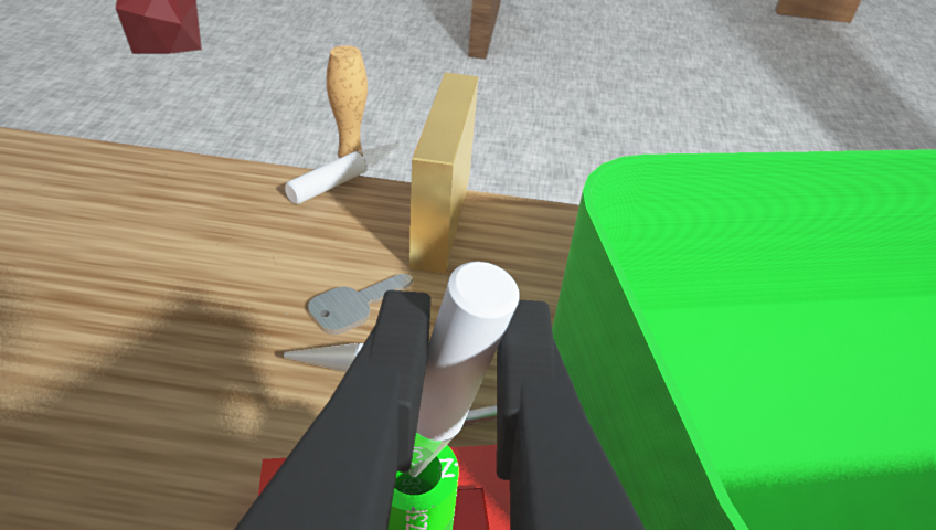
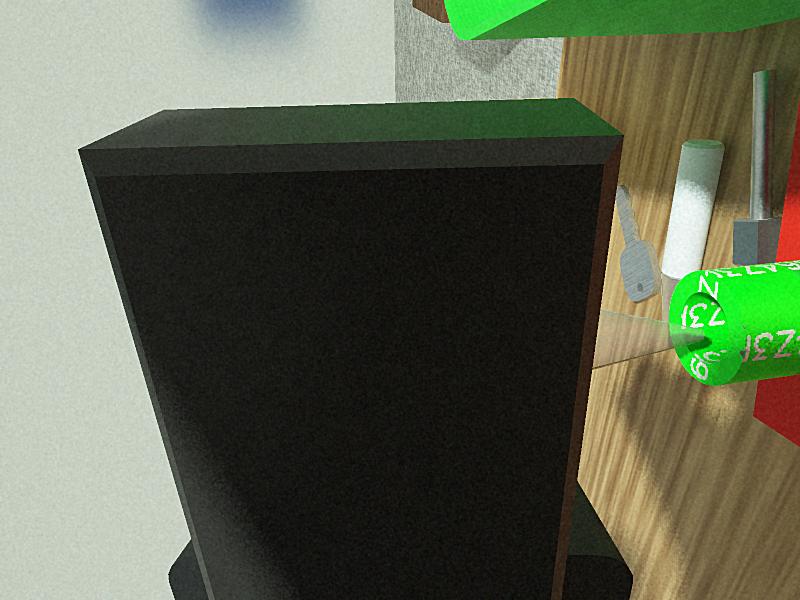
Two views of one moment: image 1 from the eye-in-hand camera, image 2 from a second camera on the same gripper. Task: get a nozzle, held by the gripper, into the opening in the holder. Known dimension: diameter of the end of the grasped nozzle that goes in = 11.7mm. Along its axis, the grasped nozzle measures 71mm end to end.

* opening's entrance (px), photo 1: (414,470)
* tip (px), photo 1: (413,472)
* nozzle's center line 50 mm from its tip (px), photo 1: (458,355)
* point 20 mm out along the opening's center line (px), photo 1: (416,420)
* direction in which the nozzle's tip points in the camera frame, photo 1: [-0.22, 0.65, 0.72]
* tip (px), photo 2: (699,334)
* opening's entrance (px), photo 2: (703,328)
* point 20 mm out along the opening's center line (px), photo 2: (603,340)
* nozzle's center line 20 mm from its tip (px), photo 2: (608,337)
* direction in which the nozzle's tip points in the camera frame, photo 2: [0.95, -0.01, 0.32]
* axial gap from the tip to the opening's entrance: 2.2 mm
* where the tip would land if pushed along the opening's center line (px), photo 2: (710,333)
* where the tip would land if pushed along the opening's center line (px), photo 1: (413,477)
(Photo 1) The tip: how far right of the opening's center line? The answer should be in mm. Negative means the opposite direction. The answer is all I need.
-0.2
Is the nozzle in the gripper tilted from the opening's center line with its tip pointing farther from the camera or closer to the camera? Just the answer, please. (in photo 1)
farther
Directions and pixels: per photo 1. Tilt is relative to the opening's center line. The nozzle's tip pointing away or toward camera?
away
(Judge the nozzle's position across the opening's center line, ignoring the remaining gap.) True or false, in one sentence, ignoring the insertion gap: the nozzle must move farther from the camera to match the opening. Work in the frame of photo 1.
True, it must move farther from the camera.
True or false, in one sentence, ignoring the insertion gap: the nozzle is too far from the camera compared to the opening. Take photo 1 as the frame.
False, it is not too far from the camera.
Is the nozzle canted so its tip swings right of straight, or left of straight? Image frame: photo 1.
Left
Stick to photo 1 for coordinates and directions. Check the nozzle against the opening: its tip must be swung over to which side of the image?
Right
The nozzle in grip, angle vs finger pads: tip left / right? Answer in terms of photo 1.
left
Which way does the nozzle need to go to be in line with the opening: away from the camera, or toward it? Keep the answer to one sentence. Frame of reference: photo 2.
It needs to go away from the camera.
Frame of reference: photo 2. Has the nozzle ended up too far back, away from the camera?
No
